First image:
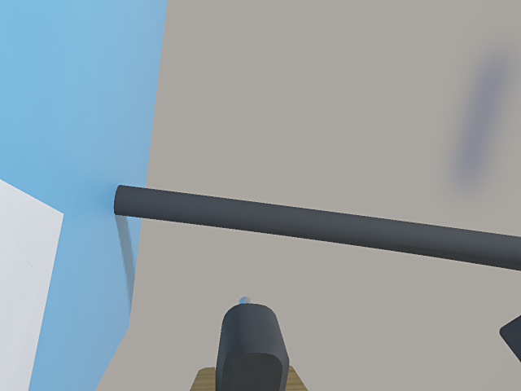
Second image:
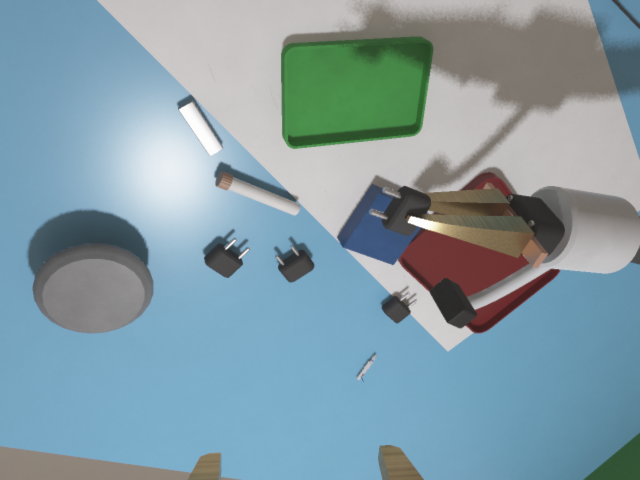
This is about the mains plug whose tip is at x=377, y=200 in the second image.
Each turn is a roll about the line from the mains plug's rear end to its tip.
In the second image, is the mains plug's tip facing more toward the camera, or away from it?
Toward
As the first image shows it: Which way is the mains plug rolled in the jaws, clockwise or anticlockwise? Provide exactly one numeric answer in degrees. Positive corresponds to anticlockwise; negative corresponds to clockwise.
-7
